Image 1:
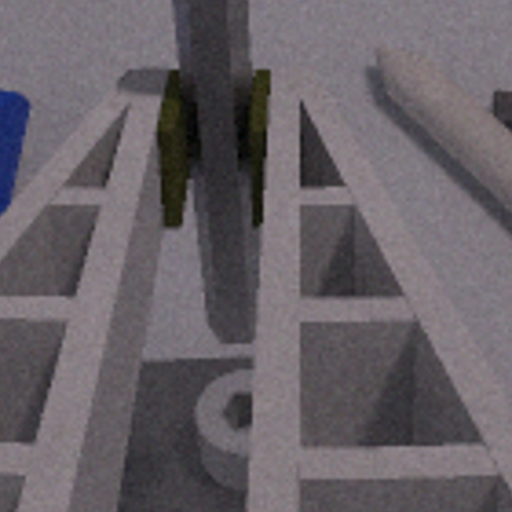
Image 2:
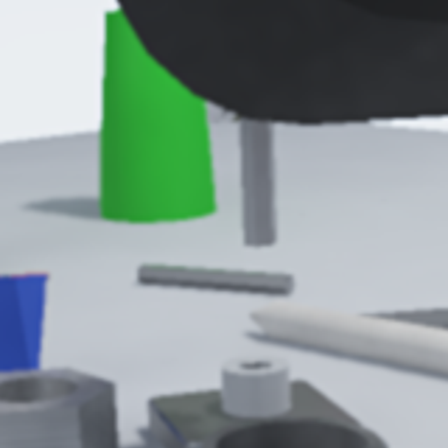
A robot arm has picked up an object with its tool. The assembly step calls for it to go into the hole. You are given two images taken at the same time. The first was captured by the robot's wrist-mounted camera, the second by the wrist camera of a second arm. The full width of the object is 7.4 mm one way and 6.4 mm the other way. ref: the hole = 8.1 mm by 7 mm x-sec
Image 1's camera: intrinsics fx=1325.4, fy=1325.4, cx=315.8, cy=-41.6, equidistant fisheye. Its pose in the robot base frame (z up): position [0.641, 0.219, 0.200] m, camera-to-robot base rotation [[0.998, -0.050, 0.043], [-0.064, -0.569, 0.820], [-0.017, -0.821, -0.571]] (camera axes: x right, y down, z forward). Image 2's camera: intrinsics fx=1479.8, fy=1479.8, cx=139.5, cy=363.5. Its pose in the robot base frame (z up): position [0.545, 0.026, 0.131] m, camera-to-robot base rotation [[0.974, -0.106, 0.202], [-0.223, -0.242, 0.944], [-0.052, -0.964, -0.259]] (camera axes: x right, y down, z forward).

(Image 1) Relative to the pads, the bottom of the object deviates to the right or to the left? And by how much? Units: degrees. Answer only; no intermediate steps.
Right, 1°
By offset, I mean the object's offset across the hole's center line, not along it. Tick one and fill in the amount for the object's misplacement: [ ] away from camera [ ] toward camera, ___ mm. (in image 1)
Toward camera, 7.3 mm
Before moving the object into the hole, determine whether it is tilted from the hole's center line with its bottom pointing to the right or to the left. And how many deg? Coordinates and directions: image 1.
0°
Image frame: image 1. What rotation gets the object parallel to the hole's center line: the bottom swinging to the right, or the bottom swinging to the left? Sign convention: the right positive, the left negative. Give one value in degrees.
0
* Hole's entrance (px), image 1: (249, 411)
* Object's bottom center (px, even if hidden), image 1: (237, 325)
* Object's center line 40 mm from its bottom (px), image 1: (216, 77)
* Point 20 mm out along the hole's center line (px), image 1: (241, 322)
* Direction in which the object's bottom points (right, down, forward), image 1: [0.02, 0.82, 0.57]
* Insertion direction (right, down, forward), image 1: [0.02, 0.82, 0.57]
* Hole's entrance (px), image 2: (254, 364)
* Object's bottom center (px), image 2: (260, 244)
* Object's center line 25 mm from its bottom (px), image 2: (256, 126)
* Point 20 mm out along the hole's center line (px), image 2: (252, 276)
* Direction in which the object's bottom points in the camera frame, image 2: [0.05, 0.96, 0.26]
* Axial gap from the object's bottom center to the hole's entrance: 28.3 mm
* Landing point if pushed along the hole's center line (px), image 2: (264, 372)
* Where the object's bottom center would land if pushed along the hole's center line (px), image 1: (250, 453)
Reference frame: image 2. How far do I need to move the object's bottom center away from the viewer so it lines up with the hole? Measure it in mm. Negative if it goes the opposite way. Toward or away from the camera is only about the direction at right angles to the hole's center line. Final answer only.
7.0
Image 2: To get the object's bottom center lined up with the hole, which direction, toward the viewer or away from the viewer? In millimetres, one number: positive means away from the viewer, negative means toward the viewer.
7.0
